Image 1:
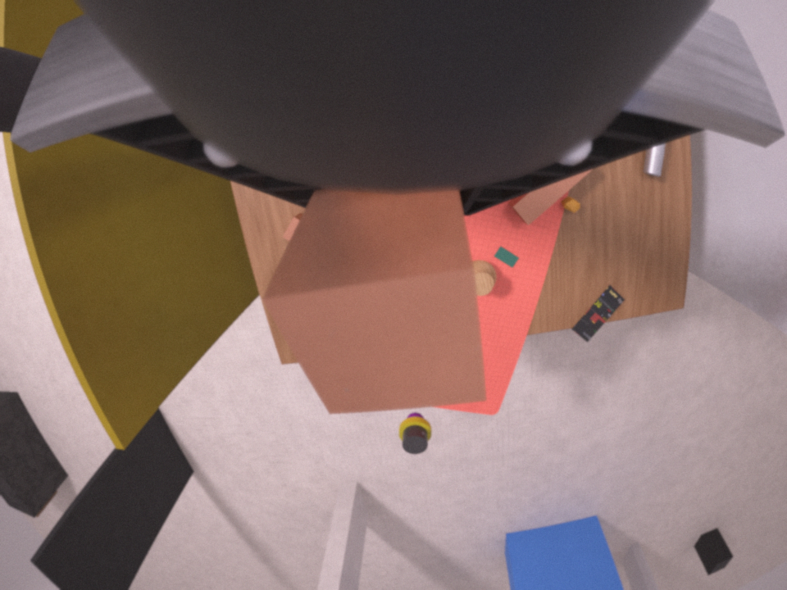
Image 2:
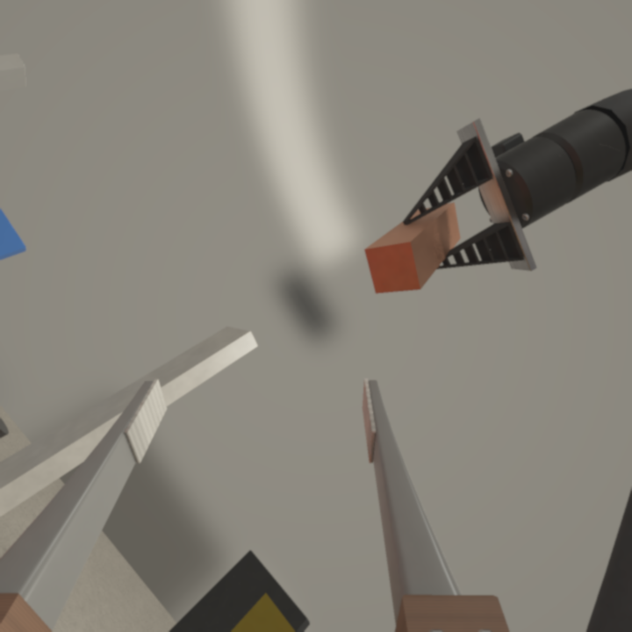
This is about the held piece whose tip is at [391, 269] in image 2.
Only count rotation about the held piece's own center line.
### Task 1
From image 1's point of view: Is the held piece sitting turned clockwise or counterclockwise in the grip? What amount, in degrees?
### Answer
12.1° counterclockwise

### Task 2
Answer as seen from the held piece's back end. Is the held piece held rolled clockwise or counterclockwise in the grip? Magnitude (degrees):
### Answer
12.1° counterclockwise

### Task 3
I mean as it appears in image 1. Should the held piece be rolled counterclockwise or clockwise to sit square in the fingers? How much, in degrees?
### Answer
12.1° clockwise

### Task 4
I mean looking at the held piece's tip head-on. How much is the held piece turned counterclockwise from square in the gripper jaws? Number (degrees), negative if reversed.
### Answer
-12.1
